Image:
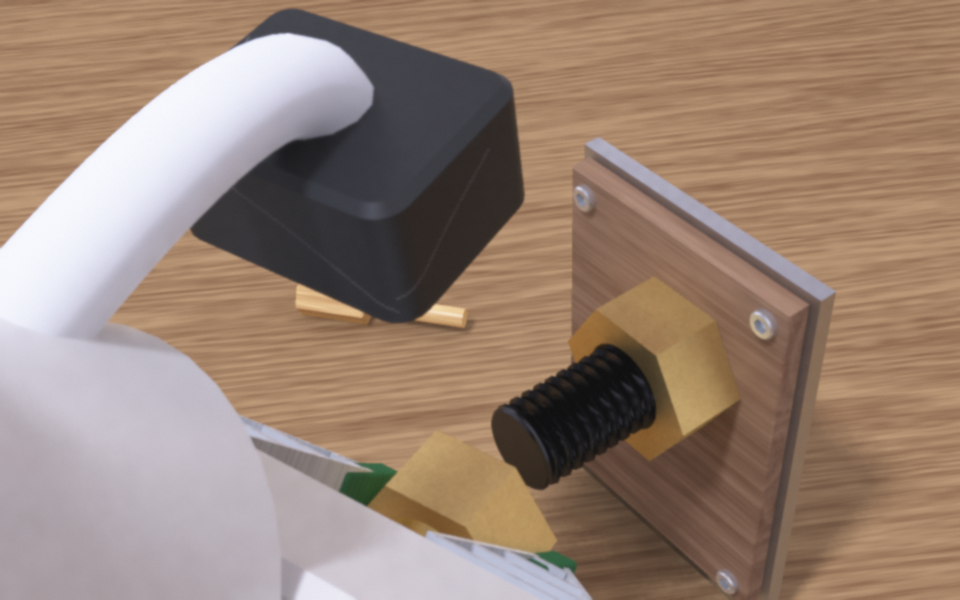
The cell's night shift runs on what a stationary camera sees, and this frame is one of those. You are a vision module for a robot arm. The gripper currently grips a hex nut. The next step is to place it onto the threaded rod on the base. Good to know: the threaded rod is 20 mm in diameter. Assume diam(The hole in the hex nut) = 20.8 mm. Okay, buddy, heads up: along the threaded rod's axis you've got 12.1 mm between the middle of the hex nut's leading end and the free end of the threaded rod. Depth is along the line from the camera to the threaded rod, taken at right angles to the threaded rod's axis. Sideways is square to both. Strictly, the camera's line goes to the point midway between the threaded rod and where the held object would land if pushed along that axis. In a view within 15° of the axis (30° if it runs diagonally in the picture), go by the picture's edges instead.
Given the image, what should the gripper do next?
Tilt the hex nut's tail end 15 deg toward the top of the picture and 11 deg away from the viewer, pivoting on its leading end. Shift the hex nut 4.6 mm toward the top of the picture and 1.8 mm toward the viewer. Then slide it straight on.
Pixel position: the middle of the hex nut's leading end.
(480, 500)
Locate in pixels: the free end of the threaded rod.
(517, 450)
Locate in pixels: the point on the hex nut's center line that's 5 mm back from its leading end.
(466, 517)
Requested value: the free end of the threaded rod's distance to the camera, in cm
26.8 cm
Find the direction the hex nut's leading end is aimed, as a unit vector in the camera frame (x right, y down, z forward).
[0.56, -0.57, 0.60]
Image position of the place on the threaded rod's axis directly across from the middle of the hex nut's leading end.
(471, 479)
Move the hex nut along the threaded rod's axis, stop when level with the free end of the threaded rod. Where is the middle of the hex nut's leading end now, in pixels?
(526, 471)
